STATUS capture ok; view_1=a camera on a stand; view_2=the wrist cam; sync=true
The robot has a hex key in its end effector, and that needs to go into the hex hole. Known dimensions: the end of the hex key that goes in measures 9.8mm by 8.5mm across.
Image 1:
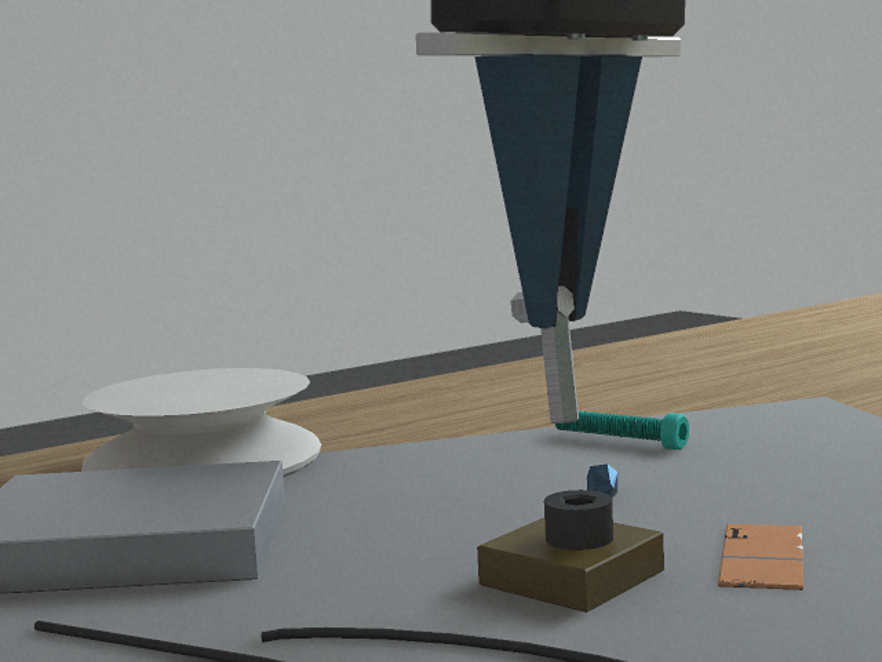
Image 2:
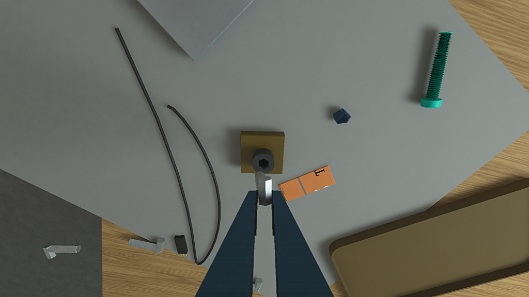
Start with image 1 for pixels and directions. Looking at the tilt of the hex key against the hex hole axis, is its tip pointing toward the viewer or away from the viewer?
toward
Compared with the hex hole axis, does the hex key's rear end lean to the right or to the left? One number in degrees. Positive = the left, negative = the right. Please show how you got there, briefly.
Tip at [565, 422]
20 mm back along its center line: [558, 357]
If it were straight, that would be at [562, 358]
The difference has a component of 4.4 px to the left
At about 3.26 px/mm, that's 4.4 / 3.26 = 1.3 mm
Its rear end leans asin(1.3 / 20) = 4° that way, so its tip points to the right
Final answer: 4
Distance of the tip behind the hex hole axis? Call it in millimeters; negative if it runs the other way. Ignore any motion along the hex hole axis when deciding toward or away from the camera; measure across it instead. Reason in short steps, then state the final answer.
Image 1: tip at [565, 422], hex hole at [578, 499]
Image 2: tip at [259, 176], hex hole at [263, 163]
Let g be the gap along the axis, d the offset away from image 1's camera, and s the offset to the right in image 1
s ≈ -3.1 mm
In image 1 it looks 23.8 mm out along the axis: 0.96 g + 0.29 d = 23.8
In image 2 it looks -2.8 mm across the axis (right is positive): 0.82 d + 0.58 s = -2.8
Solving: g = 25.2 mm, d = -1.2 mm
Final answer: -1.2
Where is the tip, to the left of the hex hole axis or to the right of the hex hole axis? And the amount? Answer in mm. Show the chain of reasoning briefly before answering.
Tip at [565, 422], hex hole at [578, 499]
Gap along the axis ≈ 25.3 mm
Pushed straight in, it lands at [568, 501]
Its miss has a component of 9.9 px to the left
Scale that way ≈ 3.22 px/mm
Offset = 9.9 / 3.22 = 3.1 mm
Final answer: left, 3.1 mm
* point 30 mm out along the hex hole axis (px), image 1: [574, 406]
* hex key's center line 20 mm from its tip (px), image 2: [262, 185]
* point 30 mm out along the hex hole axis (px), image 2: [263, 181]
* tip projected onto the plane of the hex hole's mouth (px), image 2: [260, 162]
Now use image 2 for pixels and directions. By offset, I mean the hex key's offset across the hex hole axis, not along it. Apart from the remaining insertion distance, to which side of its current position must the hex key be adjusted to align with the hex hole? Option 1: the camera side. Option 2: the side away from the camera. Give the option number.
2
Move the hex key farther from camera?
Yes
